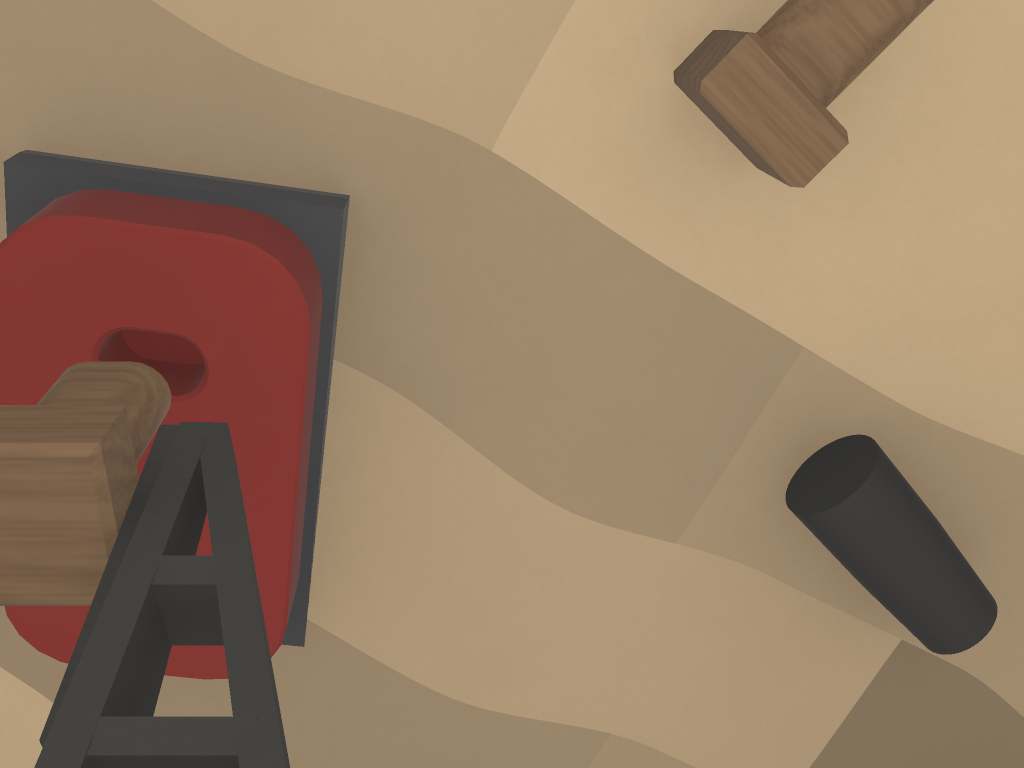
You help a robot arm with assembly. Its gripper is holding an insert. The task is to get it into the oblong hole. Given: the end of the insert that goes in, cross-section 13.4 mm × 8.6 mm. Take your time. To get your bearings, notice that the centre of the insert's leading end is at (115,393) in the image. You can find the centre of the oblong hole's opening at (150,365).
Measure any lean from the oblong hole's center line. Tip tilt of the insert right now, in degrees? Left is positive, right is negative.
-1.5°

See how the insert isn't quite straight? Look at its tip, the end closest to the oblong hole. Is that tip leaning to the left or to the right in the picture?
Right

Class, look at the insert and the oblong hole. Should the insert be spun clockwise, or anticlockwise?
clockwise

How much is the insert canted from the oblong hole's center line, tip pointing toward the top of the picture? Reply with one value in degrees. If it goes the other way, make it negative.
1.1

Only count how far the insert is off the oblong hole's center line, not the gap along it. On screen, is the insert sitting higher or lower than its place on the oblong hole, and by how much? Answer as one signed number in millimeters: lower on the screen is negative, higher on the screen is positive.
+1.4 mm
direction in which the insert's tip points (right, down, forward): [0.00, -0.44, 0.90]
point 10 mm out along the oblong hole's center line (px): (128,399)
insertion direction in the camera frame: [-0.03, -0.43, 0.90]
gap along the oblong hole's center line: 11.4 mm
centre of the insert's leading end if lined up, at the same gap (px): (124,404)
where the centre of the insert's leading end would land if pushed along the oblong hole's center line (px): (141,355)
